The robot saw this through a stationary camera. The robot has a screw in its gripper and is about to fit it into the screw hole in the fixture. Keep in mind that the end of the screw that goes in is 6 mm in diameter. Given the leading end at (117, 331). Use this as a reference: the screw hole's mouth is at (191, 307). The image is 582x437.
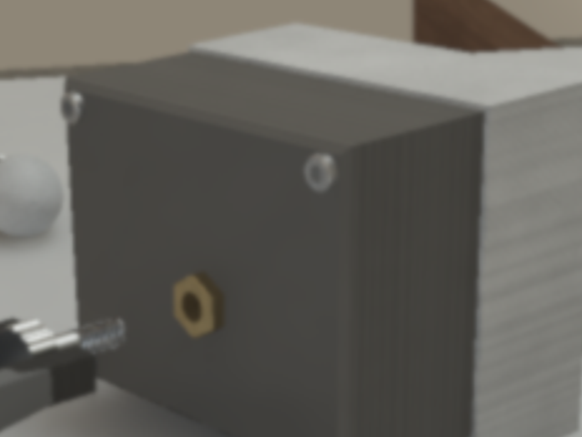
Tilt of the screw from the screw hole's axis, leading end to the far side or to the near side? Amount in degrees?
0.1° to the near side
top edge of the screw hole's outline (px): (187, 291)
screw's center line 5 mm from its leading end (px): (97, 337)
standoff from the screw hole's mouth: 1.96 cm
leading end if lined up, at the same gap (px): (116, 330)
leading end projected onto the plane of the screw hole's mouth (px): (192, 308)
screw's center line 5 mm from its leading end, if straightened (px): (97, 337)
